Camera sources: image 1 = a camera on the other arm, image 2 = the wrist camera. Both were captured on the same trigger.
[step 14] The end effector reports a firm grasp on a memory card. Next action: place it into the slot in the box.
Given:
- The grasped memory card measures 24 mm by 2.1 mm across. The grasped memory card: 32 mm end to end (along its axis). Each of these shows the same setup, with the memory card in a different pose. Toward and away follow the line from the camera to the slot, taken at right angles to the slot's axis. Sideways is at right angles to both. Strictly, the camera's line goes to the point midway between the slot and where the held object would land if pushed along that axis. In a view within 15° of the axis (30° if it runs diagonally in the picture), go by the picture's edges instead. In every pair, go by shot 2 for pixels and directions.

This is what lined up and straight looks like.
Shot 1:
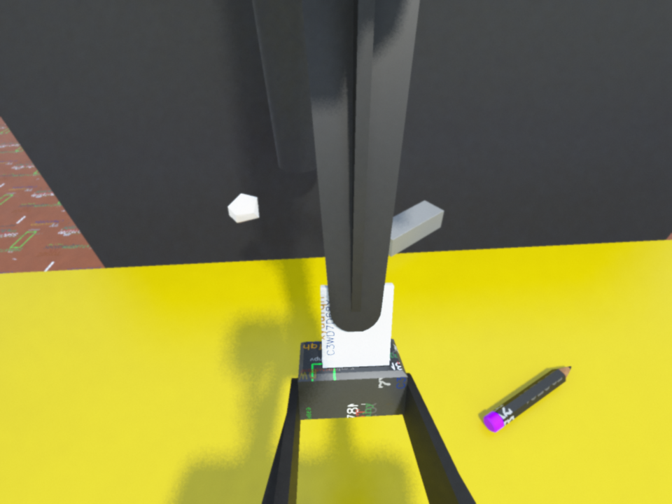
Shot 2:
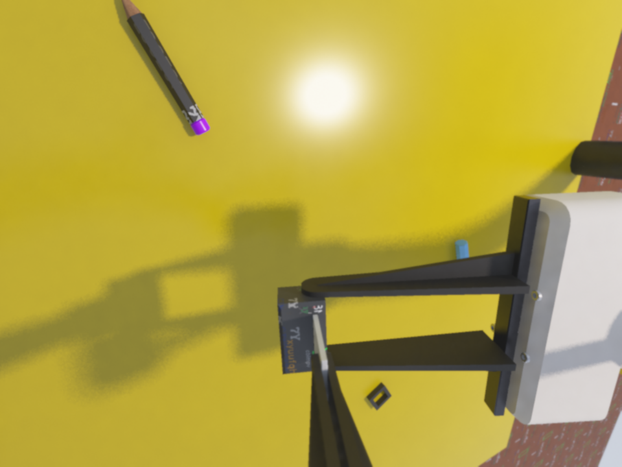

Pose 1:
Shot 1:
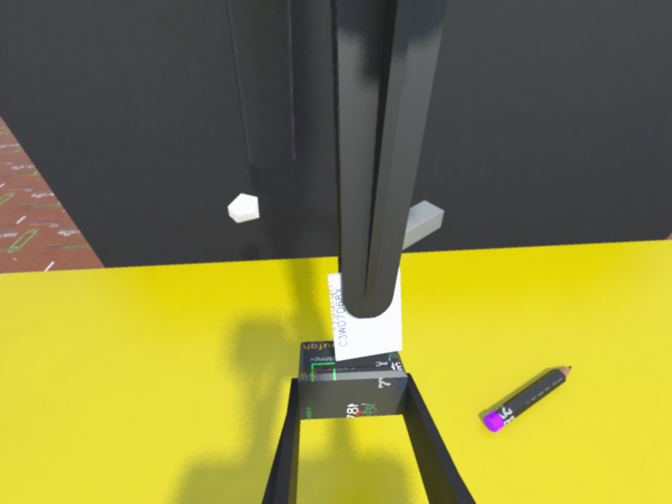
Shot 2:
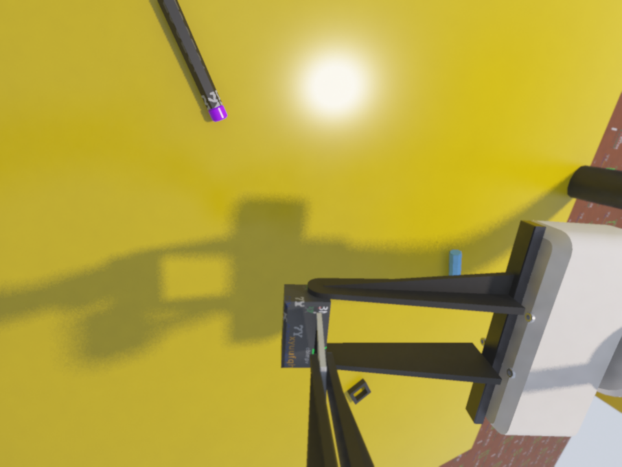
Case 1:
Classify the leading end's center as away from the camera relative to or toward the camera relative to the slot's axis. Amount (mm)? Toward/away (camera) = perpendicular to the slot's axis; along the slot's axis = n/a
Toward, 5 mm
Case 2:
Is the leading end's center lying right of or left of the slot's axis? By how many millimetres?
Right, 1 mm
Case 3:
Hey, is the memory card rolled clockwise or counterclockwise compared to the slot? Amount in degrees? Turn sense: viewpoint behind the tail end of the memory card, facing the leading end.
Counterclockwise, 6 degrees

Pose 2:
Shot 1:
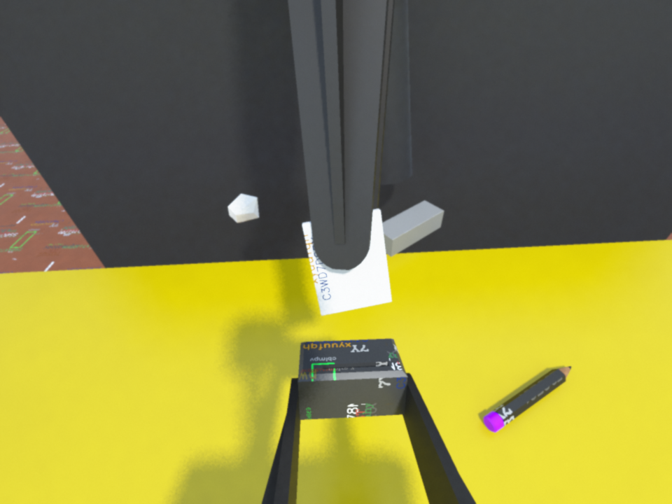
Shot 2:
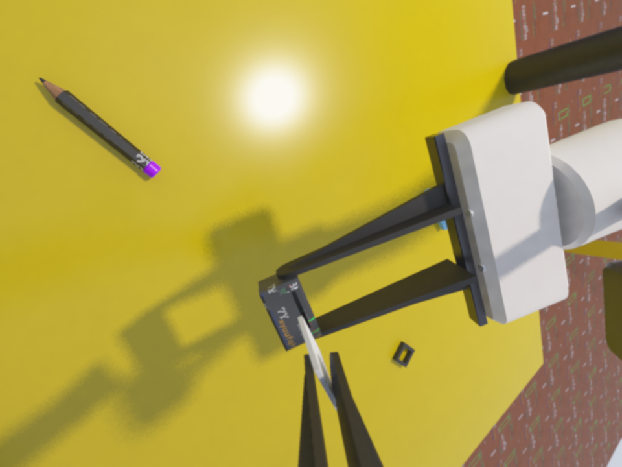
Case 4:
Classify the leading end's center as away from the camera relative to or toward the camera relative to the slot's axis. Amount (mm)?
0 mm
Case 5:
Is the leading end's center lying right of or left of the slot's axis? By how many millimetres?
0 mm
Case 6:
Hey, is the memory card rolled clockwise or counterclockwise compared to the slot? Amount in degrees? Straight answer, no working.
Counterclockwise, 3 degrees

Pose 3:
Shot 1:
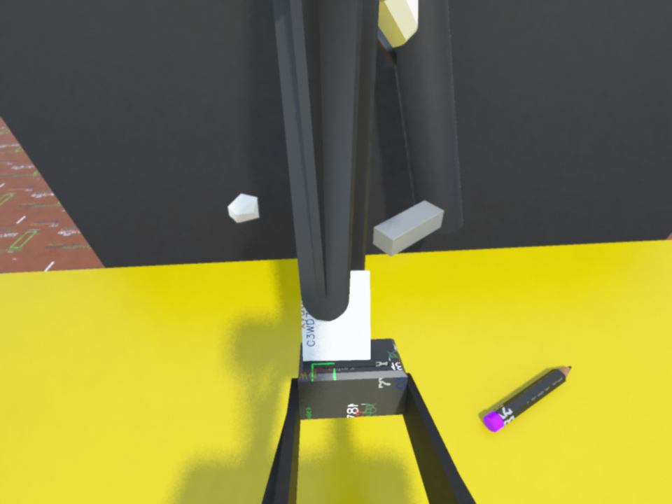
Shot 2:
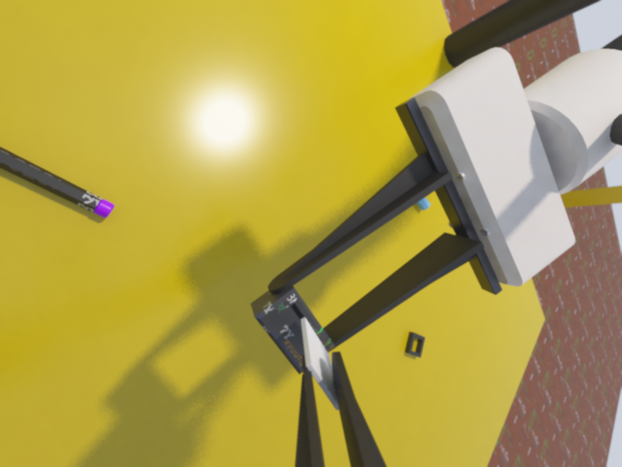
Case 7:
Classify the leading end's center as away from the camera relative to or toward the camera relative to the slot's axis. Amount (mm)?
Away, 7 mm
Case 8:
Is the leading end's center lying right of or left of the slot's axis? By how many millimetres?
0 mm
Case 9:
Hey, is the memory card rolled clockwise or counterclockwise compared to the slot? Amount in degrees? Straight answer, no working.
Clockwise, 3 degrees

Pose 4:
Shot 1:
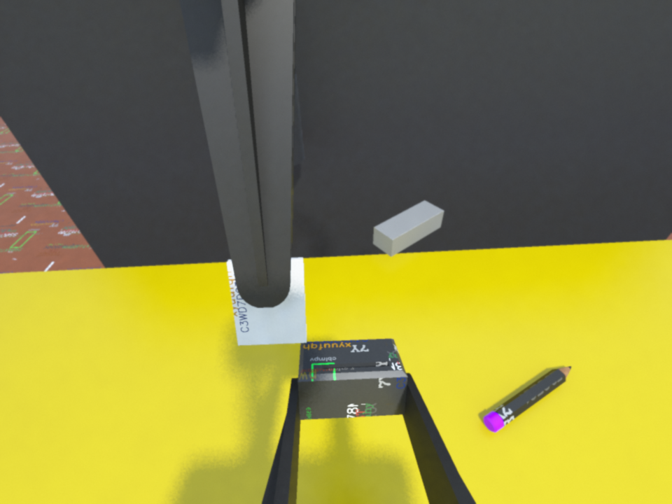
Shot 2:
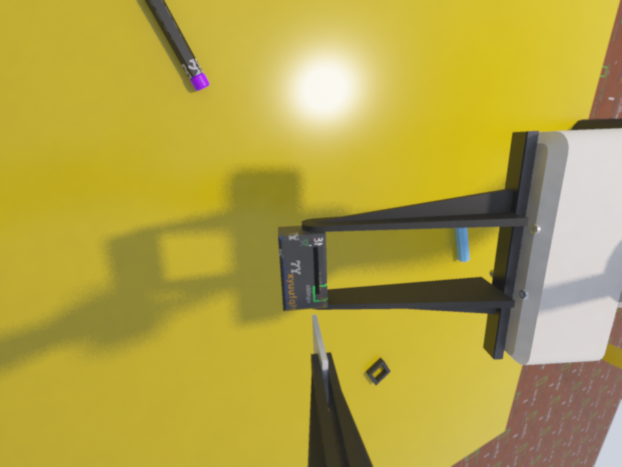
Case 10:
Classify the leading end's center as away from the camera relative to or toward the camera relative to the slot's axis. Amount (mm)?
Away, 29 mm
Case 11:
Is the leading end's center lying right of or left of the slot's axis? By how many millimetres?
Left, 8 mm
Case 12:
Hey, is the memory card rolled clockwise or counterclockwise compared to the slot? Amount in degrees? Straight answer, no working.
0 degrees
